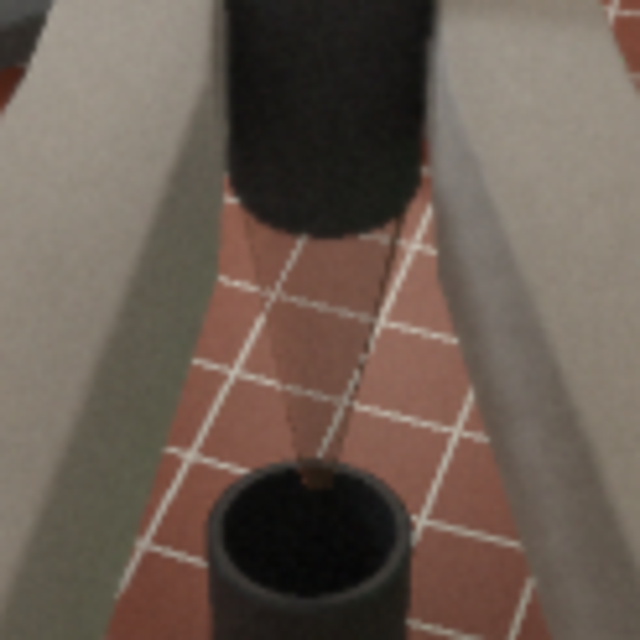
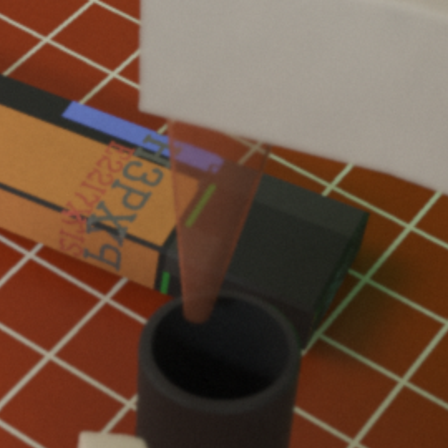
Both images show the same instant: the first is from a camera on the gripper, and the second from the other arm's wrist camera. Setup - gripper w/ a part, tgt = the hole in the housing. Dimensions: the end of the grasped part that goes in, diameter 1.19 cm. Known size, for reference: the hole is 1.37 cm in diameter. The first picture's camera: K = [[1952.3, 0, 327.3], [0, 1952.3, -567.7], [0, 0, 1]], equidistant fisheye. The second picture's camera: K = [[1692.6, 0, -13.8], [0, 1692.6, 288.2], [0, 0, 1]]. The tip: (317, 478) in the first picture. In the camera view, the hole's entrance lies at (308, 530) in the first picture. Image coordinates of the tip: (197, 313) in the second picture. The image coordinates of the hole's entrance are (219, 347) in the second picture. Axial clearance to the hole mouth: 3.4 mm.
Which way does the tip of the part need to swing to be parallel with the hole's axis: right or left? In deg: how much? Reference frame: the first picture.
right, 1°

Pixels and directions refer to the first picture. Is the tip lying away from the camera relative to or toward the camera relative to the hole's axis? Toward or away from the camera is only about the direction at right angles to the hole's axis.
away

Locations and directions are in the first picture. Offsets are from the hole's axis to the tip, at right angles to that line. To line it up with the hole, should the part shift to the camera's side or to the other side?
the camera's side

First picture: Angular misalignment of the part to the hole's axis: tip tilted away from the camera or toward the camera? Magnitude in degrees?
away, 2°

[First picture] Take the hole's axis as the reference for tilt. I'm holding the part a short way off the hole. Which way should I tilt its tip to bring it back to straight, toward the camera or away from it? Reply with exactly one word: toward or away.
toward

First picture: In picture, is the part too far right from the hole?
Yes

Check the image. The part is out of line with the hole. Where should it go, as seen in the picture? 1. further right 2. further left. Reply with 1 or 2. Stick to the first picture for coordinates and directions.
2
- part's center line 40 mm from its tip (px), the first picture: (326, 101)
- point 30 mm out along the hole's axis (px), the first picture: (306, 261)
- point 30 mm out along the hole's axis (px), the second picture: (239, 121)
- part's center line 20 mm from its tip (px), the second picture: (216, 165)
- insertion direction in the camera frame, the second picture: [0.05, 0.67, 0.74]
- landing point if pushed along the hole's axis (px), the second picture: (195, 336)
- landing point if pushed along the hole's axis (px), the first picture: (317, 505)

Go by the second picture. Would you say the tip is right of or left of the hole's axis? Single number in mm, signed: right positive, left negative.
-2
